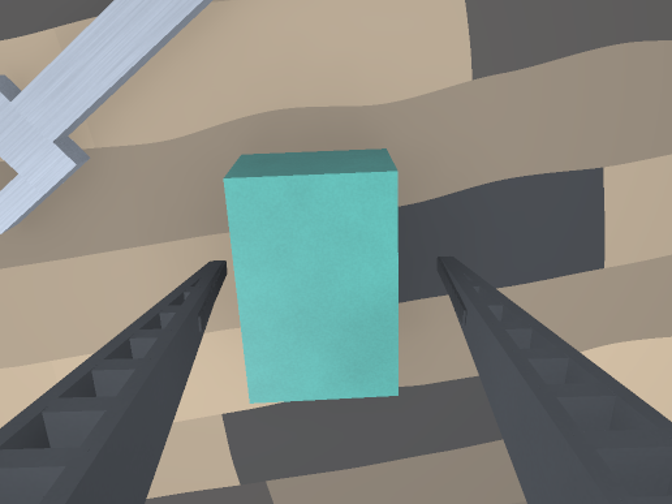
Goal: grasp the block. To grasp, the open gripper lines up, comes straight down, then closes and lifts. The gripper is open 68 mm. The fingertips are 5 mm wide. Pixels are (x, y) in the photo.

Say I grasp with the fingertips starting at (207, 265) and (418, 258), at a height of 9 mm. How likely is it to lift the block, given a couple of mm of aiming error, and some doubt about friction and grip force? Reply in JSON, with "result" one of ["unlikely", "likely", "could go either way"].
{"result": "likely"}
